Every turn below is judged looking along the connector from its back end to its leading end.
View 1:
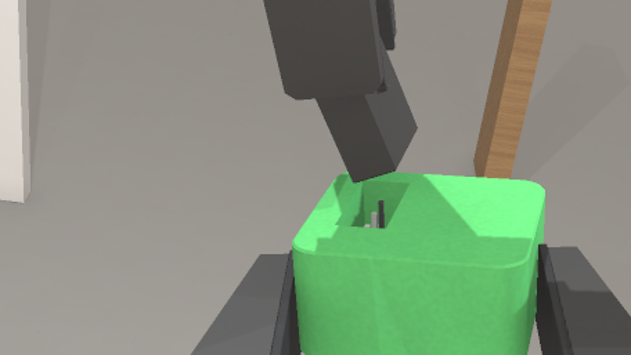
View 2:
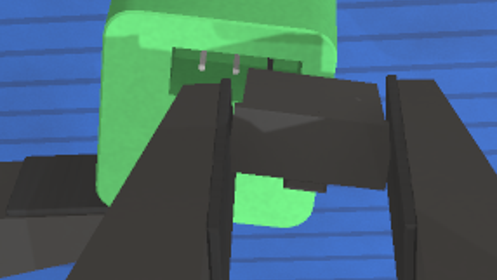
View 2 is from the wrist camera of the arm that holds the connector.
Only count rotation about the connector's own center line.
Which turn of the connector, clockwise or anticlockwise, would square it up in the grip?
anticlockwise
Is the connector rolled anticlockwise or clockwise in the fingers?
clockwise
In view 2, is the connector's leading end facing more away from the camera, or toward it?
away
